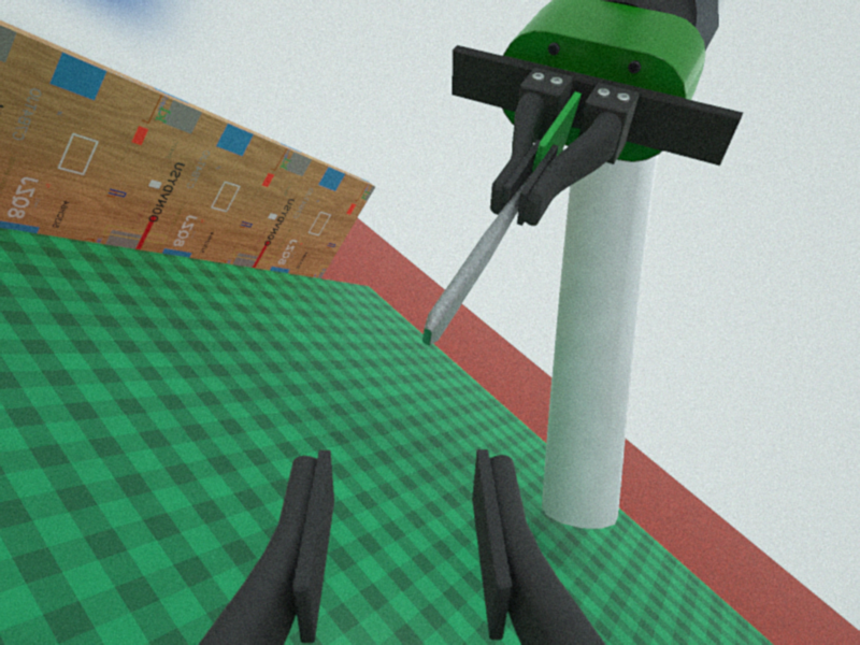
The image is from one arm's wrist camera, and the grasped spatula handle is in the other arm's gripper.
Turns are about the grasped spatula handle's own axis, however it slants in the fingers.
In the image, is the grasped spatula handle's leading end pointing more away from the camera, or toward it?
toward
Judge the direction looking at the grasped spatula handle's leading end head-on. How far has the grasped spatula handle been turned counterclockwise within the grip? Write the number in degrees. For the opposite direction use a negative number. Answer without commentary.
-6.1
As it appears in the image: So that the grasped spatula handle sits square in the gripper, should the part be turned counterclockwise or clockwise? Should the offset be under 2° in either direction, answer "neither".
counterclockwise
